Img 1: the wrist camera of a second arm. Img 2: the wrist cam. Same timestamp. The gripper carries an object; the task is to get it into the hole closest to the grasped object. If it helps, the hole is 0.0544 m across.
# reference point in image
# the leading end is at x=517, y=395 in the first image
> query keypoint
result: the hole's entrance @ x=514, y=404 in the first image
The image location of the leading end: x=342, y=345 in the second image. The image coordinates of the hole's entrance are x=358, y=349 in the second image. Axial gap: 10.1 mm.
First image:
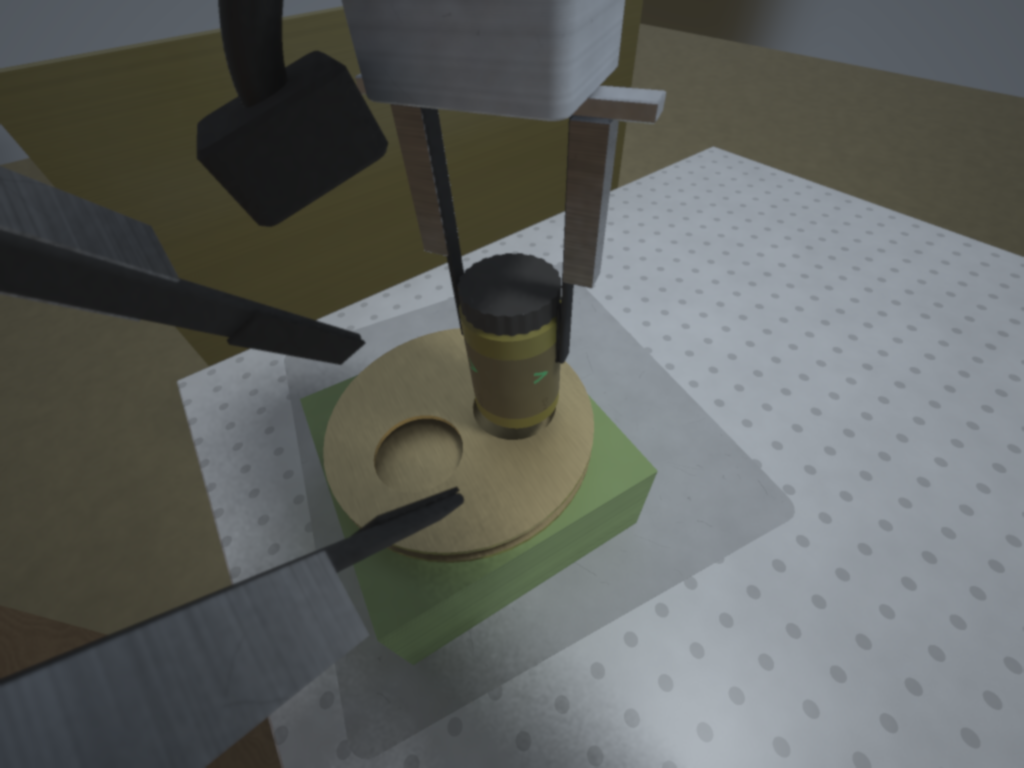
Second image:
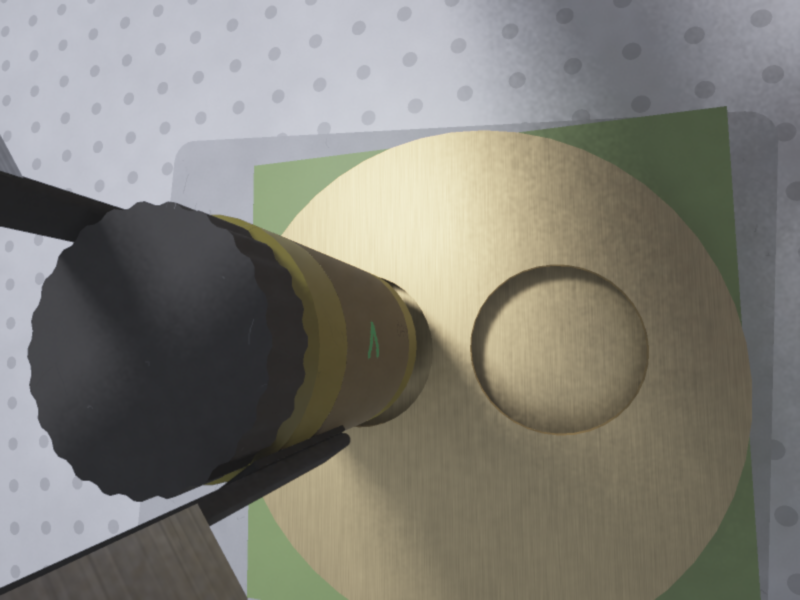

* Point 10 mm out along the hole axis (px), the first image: x=513, y=395
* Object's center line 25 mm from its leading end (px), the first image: x=515, y=369
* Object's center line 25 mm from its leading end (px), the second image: x=309, y=345
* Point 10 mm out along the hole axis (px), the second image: x=347, y=350
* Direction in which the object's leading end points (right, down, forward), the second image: [0.28, 0.08, 0.96]
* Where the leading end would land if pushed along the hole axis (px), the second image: x=353, y=345
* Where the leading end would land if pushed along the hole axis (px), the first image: x=517, y=405

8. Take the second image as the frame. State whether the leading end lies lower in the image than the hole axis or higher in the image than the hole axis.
Higher

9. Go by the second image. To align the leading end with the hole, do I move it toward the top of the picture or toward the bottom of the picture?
Down

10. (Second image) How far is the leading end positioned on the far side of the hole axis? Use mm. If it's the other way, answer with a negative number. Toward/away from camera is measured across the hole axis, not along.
2

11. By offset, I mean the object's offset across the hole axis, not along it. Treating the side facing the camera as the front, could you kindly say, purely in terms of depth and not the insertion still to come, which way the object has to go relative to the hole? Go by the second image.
Toward the front

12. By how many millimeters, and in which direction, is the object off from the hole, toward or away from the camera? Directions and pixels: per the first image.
1 mm toward the camera

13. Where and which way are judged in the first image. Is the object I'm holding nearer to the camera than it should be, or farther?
It's nearer than it should be.

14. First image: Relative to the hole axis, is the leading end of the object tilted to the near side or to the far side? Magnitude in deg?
0°
